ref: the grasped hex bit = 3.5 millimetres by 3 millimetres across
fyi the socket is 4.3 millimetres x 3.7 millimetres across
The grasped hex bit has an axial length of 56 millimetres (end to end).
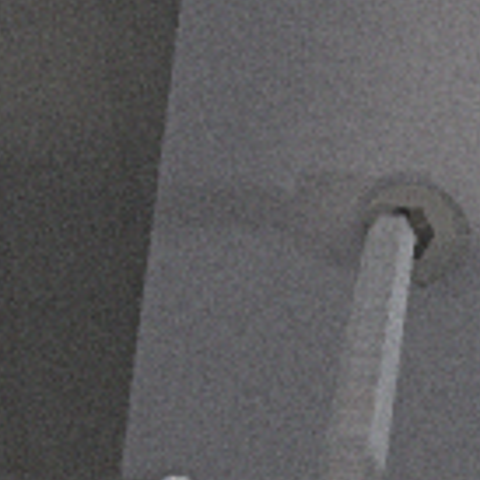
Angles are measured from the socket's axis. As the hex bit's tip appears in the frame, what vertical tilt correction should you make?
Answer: Tip tilted down
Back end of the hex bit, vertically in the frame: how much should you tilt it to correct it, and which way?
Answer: 20°, up
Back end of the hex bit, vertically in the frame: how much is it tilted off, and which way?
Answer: 20°, down
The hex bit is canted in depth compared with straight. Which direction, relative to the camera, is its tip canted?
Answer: Away from the camera
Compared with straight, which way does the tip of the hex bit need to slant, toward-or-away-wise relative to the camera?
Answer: Toward the camera
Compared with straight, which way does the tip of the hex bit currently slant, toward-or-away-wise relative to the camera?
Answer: Away from the camera
